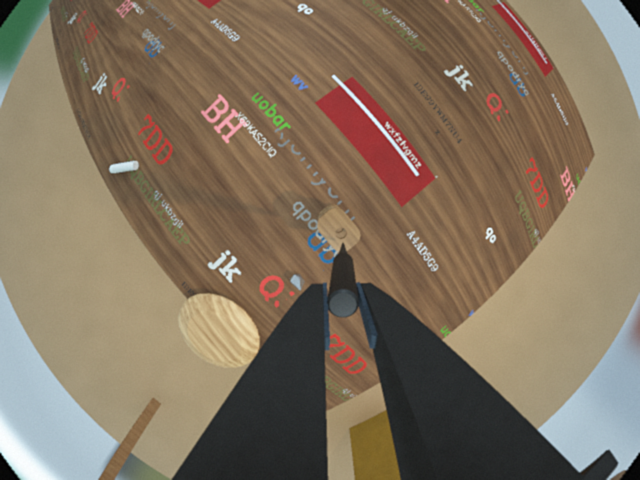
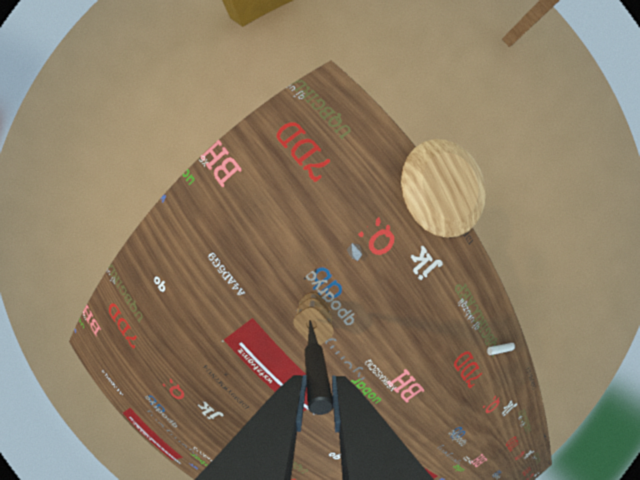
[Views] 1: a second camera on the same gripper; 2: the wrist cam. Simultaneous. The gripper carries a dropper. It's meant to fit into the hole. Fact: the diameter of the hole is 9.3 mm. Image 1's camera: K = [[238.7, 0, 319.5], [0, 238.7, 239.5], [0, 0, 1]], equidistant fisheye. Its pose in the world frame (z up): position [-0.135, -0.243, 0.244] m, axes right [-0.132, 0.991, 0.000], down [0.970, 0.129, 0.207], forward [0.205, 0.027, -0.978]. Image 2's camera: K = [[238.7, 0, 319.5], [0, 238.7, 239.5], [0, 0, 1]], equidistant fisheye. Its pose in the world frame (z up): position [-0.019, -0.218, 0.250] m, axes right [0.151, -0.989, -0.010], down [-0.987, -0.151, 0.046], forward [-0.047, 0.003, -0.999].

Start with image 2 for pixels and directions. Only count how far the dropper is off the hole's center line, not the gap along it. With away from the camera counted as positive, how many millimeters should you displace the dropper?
7 mm
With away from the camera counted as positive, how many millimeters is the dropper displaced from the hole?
-7 mm
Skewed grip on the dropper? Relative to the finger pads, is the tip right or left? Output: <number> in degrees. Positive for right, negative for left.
-5
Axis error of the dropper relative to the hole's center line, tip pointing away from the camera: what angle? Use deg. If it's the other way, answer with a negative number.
0
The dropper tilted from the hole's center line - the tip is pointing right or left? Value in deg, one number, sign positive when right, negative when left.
-5
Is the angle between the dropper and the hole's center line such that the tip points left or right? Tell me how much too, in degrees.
Left, 5°
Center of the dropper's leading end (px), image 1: (343, 243)
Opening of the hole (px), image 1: (341, 233)
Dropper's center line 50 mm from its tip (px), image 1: (343, 261)
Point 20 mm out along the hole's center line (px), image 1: (343, 238)
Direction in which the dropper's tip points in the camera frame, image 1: [0.09, -0.20, 0.98]
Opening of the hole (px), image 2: (311, 324)
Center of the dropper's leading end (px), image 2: (310, 320)
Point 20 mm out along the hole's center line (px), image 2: (310, 334)
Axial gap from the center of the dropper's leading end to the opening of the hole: 7 mm
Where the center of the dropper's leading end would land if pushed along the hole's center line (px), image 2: (310, 317)
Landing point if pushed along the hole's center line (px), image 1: (342, 241)
